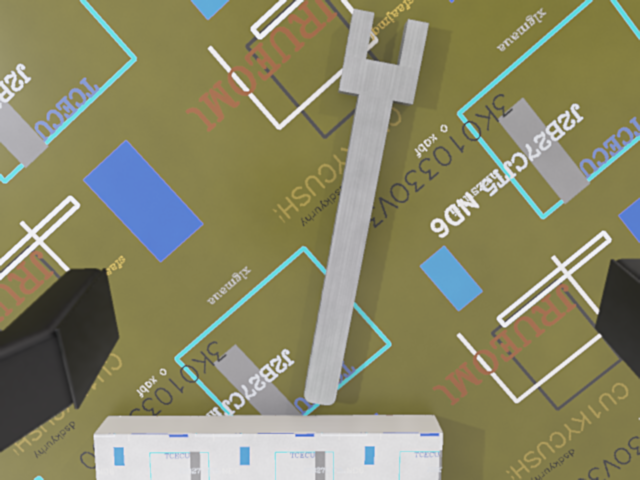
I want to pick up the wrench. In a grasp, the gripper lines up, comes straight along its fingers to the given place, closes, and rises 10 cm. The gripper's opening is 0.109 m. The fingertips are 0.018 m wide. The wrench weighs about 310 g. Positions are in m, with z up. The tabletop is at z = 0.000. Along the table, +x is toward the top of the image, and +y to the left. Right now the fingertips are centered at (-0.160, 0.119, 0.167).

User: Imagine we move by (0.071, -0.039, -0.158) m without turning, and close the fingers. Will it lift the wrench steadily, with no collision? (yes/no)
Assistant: no

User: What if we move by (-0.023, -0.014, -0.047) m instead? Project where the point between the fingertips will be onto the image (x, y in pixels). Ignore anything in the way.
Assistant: (389, 330)

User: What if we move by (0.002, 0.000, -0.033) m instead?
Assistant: (348, 260)

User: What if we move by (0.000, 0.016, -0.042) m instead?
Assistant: (295, 262)

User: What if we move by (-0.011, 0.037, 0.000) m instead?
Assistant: (192, 346)

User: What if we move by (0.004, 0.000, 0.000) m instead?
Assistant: (359, 281)

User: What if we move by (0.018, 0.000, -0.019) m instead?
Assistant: (353, 210)
